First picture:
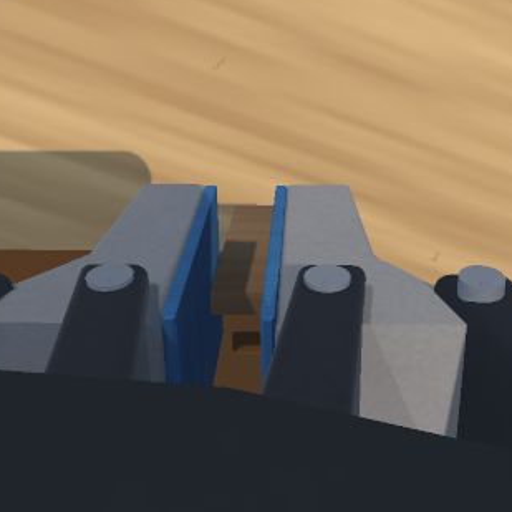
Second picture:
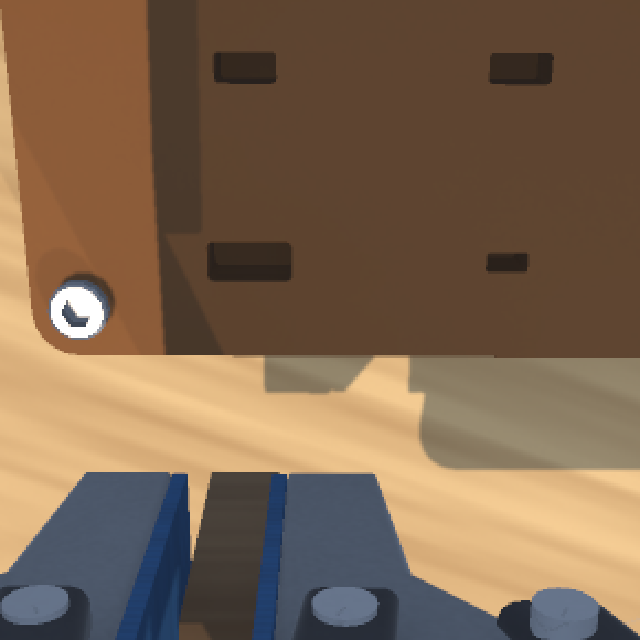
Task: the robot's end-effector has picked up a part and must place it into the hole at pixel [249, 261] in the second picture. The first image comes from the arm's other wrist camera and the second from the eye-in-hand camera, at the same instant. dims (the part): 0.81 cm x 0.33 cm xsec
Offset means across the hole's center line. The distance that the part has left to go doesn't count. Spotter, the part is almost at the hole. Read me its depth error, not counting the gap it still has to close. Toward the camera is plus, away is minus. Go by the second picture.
-26 mm
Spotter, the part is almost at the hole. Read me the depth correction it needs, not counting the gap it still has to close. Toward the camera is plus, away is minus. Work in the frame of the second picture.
+26 mm
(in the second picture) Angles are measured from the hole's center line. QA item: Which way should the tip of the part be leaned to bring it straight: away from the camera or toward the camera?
The tip should be leaned 2° away from the camera.
